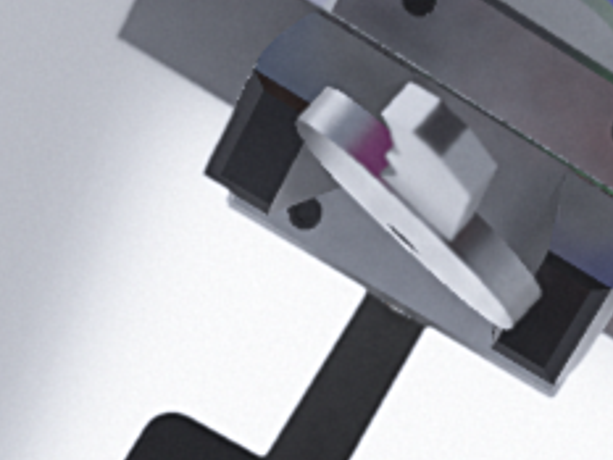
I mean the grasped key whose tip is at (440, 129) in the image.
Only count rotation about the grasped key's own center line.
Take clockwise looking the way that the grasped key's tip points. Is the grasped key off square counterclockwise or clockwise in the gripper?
counterclockwise
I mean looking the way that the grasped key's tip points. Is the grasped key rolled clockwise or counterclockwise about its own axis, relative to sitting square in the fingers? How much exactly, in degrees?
counterclockwise, 12°
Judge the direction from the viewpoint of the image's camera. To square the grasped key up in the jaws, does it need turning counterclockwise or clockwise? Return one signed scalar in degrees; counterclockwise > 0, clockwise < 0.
+12
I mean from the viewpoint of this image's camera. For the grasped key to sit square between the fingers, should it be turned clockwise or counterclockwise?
counterclockwise
